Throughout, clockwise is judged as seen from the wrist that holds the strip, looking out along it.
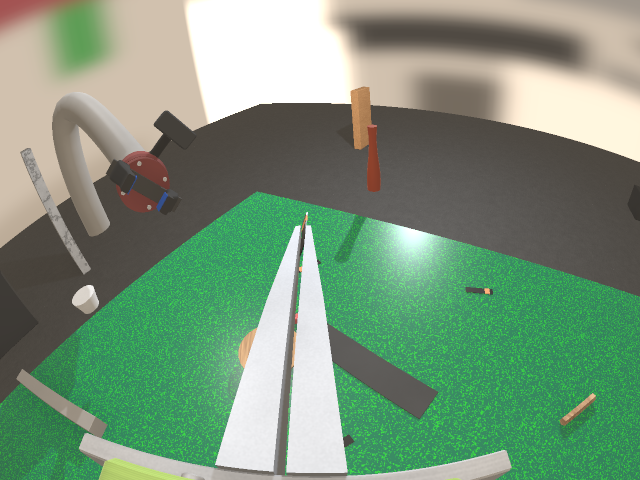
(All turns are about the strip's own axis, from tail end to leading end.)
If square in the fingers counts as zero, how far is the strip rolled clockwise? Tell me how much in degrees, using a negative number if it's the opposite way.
18
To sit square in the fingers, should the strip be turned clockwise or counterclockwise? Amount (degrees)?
18° counterclockwise
